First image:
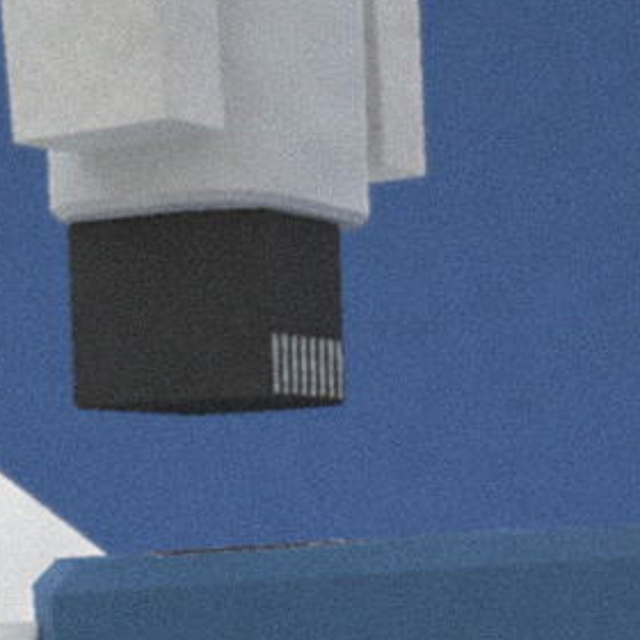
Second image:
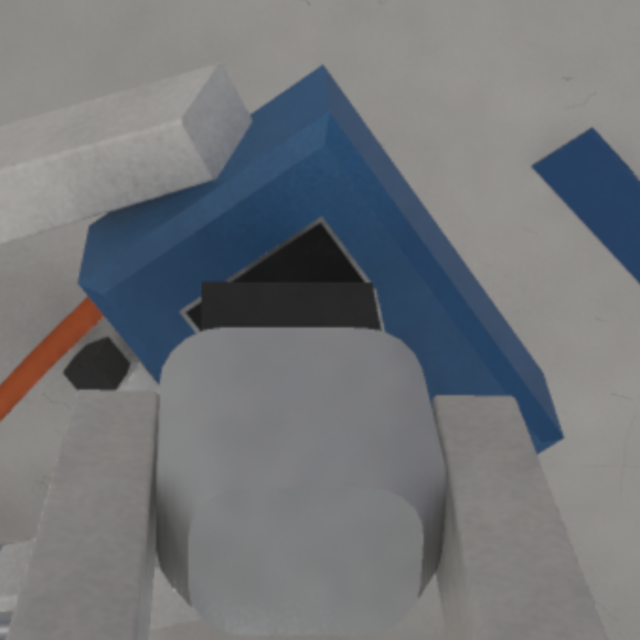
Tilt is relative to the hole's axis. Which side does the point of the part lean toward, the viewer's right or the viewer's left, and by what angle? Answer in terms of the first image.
The viewer's left, 2°

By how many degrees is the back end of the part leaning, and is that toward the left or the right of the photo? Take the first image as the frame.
2°, toward the right.

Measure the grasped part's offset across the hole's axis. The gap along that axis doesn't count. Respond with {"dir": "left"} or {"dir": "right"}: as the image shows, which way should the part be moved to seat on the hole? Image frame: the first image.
{"dir": "right"}

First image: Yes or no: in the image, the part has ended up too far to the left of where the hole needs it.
Yes

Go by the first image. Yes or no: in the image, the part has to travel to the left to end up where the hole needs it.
No
